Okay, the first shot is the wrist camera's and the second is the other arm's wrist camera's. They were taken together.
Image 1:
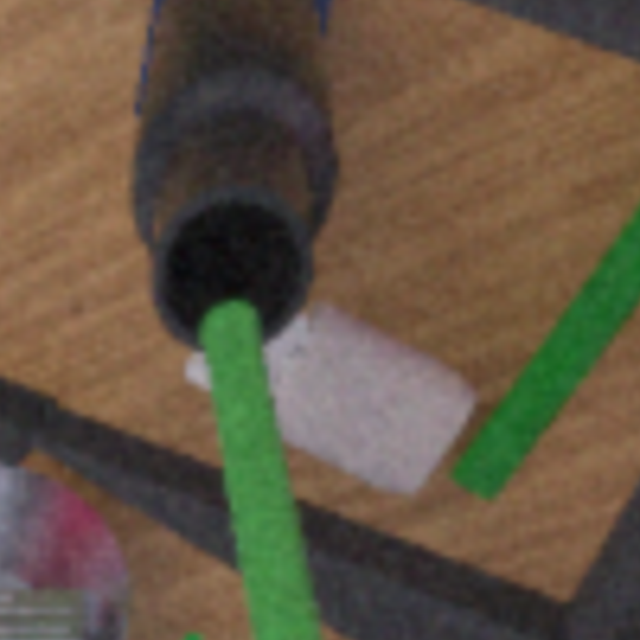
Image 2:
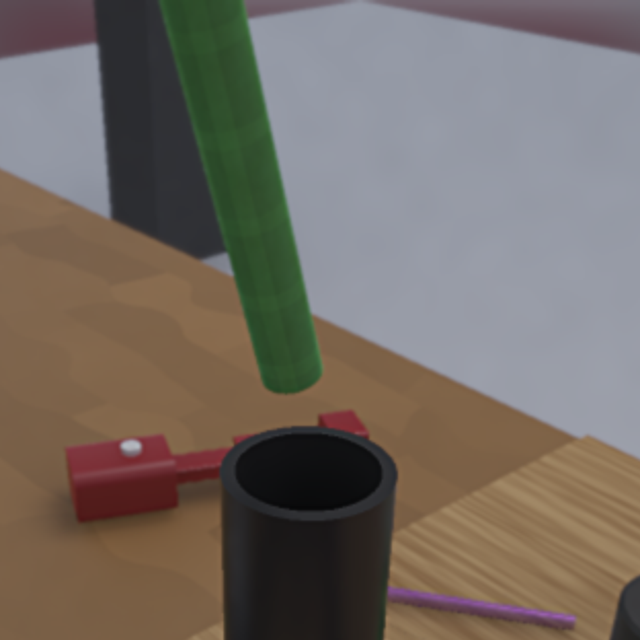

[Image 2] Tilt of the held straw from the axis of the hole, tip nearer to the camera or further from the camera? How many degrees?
further, 12°
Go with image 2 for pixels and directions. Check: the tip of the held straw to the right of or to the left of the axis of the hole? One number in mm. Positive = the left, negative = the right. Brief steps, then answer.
Tip at x=292, y=373, hole at x=308, y=470
Gap along the axis ≈ 11.6 mm
Pushed straight in, it lands at x=290, y=473
Its miss has a component of 18.1 px to the left
Scale that way ≈ 9.51 px/mm
Offset = 18.1 / 9.51 = 1.9 mm
=> 1.9
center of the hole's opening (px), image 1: x=230, y=273
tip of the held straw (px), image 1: x=229, y=328
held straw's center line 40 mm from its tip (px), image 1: x=275, y=574
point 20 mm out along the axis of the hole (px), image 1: x=229, y=336
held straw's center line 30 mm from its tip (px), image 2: x=221, y=83
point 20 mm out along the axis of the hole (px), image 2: x=313, y=290
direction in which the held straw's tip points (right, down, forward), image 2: [0.21, 0.68, 0.71]
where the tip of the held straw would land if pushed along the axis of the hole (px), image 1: x=230, y=292
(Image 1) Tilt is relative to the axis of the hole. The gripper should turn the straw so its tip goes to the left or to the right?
So the tip goes to the right.
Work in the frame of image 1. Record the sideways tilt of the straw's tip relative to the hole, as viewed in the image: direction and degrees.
Left, 7°
